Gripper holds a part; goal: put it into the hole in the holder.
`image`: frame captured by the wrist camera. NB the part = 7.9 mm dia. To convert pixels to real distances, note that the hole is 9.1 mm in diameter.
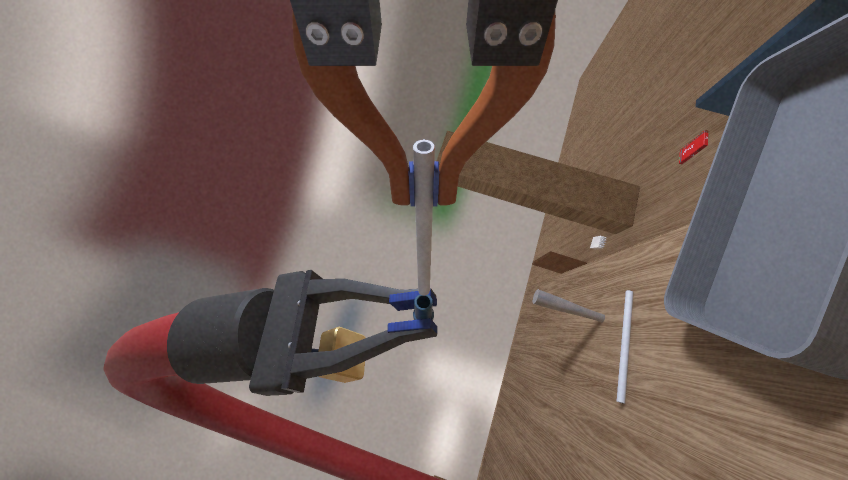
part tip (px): (423, 290)
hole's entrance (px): (423, 301)
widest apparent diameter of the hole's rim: 13 px
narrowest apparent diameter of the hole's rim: 12 px
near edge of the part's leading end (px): (424, 295)
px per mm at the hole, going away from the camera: 1.4
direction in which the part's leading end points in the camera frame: [0.00, 0.55, 0.84]
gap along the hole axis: 8.2 mm
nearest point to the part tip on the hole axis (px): (423, 296)
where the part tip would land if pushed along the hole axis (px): (423, 295)
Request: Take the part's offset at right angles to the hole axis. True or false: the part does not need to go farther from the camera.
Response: True
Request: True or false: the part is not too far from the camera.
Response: False
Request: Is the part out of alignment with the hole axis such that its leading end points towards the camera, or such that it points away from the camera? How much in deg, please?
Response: 0 degrees
